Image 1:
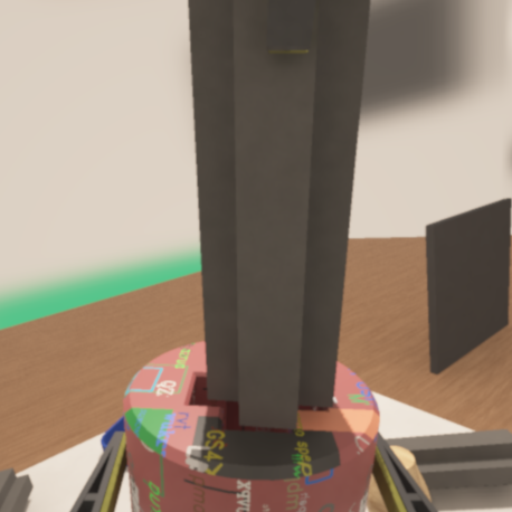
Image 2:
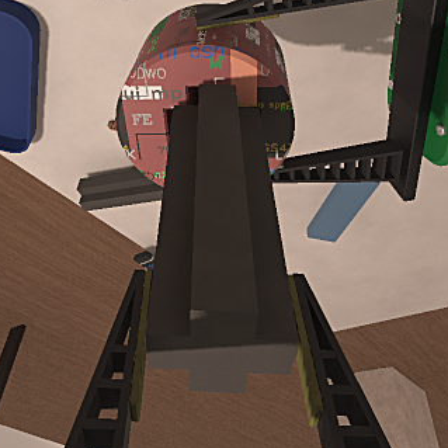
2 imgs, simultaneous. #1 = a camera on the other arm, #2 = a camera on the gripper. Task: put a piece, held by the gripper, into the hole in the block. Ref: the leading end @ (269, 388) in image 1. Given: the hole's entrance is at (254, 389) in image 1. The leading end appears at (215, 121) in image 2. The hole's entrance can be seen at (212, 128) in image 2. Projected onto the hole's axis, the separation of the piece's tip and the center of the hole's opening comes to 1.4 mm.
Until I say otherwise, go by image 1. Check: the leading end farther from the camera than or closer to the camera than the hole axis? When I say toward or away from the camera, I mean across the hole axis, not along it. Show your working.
Image 1: leading end at (269, 388), hole at (254, 389)
Image 2: leading end at (215, 121), hole at (212, 128)
Let g be the gap along the axis, d the offset away from image 1's camera, and s the offset to the right in image 1
s ≈ 4.1 mm
In image 1 it looks 0.6 mm out along the axis: 0.86 g + 0.5 d - 0.01 s = 0.6
In image 2 it looks 0.9 mm across the axis (right is positive): -1.0 d - 0.06 s = 0.9
Solving: g = 1.4 mm, d = -1.1 mm
Final answer: Closer
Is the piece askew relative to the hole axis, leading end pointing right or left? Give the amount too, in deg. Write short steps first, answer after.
Leading end at (269, 388)
50 mm back along its center line: (273, 204)
If it were straight, that would be at (280, 203)
The difference has a component of 7.1 px left
At about 4.29 px/mm, that's 7.1 / 4.29 = 1.7 mm
Its tail end leans asin(1.7 / 50) = 2° that way, so its leading end points right
Final answer: 2° right
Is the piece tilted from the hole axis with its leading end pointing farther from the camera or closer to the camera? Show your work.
If it were straight, the piece would be seen about 60° from end-on
It's seen about 57° from end-on
Its tail end leans 60 - 57 = 3° closer to the camera, so its leading end points farther from the camera
Final answer: Farther
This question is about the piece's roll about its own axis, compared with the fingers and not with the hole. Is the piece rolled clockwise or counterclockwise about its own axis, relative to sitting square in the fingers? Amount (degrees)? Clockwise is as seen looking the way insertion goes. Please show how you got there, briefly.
Across its leading end, its midline runs from (212, 385) to (329, 392)
Square in the fingers, that would run from (212, 385) to (329, 392)
So it's rolled about 0°
Final answer: 0°
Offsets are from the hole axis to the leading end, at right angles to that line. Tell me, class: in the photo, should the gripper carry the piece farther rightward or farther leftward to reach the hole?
It should carry it farther leftward.
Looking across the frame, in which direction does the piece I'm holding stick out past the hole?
To the right.
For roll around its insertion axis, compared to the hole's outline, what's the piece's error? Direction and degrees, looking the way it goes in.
Clockwise 5°
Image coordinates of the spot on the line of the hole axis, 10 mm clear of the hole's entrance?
(256, 357)
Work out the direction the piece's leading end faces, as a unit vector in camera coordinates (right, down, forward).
[0.03, 0.94, 0.35]
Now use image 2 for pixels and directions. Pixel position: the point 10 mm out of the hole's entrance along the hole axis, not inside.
(210, 142)
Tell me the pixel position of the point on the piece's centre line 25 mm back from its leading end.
(216, 161)
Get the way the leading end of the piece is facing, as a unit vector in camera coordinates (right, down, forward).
[0.04, -0.57, 0.82]
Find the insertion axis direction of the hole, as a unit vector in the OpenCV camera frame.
[0.11, -0.54, 0.84]
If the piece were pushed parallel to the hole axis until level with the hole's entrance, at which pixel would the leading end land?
(215, 119)
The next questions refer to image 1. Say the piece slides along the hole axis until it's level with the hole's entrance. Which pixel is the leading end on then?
(269, 392)
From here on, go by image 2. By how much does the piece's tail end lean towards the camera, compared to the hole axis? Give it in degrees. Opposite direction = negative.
-2
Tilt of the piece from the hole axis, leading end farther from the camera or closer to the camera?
Closer
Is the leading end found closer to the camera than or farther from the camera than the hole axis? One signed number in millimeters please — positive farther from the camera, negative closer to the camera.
-4.1
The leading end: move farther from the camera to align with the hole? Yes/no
Yes
